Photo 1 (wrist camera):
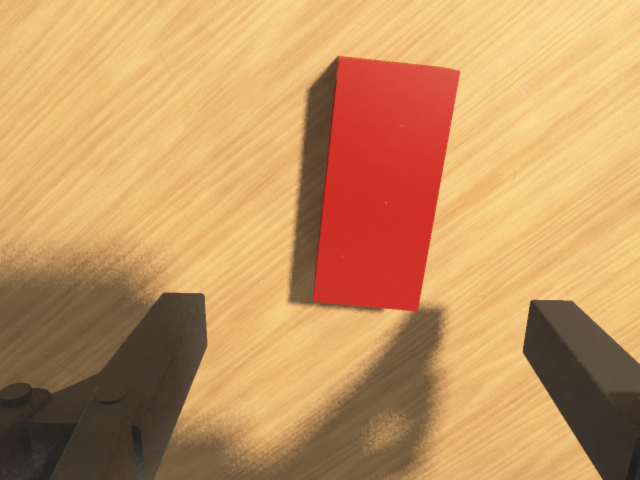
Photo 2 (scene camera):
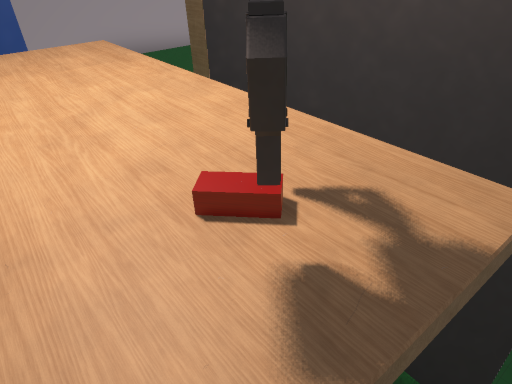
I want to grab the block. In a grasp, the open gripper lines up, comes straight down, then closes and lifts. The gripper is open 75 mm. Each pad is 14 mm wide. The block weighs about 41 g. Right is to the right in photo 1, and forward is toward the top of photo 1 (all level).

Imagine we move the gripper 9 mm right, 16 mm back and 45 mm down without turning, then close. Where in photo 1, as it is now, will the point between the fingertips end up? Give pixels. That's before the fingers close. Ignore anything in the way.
(385, 302)

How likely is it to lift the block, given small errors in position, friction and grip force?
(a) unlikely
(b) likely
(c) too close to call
a

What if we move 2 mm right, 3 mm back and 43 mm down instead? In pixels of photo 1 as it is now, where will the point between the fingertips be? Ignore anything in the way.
(362, 265)

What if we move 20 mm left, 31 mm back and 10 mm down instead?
(287, 406)

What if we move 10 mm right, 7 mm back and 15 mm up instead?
(415, 387)

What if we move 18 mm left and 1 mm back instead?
(289, 325)

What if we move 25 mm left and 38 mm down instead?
(273, 263)
